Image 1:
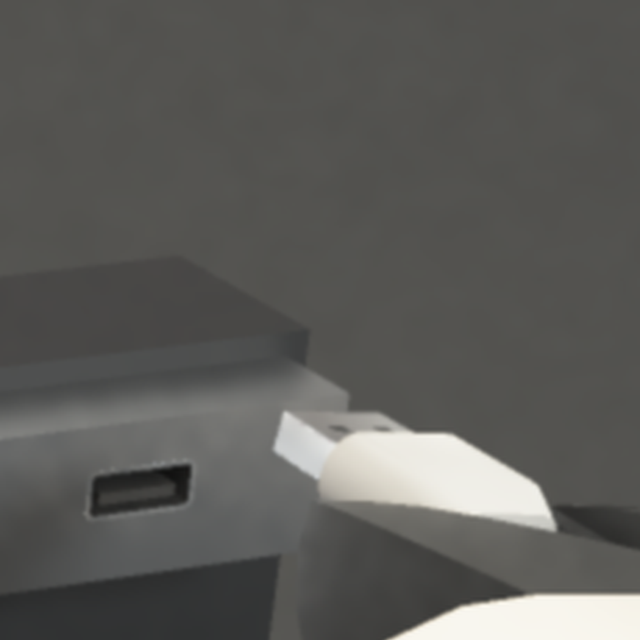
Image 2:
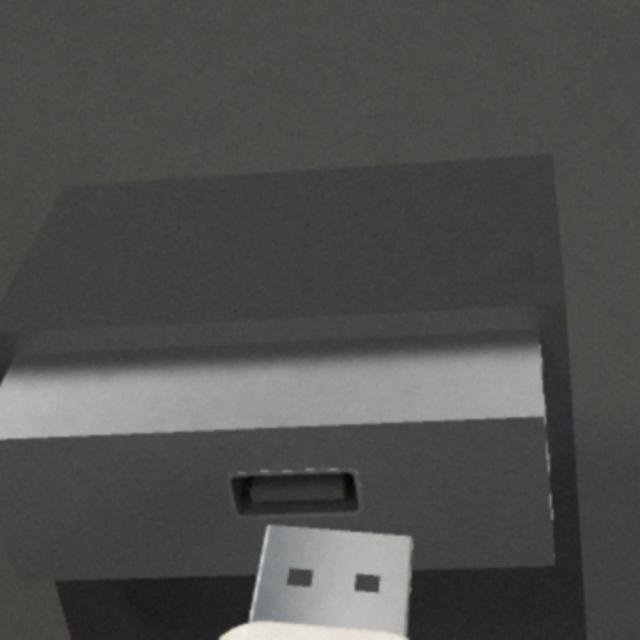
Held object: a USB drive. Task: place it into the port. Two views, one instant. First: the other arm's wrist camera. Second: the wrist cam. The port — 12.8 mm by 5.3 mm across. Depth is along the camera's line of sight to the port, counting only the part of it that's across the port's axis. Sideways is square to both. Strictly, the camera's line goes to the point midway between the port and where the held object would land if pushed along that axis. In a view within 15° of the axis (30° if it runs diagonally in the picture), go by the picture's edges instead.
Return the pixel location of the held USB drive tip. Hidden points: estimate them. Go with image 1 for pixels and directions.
(327, 432)
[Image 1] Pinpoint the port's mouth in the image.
(140, 490)
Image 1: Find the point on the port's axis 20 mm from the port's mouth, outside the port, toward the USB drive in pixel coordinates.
(225, 554)
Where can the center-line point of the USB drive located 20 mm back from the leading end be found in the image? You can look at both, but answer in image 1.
(434, 499)
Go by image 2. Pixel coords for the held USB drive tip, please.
(339, 549)
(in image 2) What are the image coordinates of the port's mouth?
(294, 493)
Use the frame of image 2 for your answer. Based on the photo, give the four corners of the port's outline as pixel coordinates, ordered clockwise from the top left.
(229, 476), (353, 471), (359, 511), (237, 515)
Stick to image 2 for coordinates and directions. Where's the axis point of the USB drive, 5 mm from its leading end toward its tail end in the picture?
(333, 594)
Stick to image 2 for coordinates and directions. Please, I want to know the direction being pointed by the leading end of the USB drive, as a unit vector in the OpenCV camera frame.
[0.08, -0.45, 0.89]
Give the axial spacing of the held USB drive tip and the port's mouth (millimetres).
22.9 mm
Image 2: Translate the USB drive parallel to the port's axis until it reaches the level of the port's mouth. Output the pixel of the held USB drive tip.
(361, 378)
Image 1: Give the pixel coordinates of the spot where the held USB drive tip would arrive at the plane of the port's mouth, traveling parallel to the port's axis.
(220, 365)
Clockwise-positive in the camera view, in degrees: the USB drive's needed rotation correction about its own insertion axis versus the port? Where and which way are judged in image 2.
-9°
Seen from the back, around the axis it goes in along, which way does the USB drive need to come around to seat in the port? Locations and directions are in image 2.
Counterclockwise
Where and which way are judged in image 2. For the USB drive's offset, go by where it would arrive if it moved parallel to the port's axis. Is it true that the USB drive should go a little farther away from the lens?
Yes
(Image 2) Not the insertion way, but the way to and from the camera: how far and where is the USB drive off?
15.8 mm too close to the camera
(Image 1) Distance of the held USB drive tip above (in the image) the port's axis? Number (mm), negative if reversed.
16.5
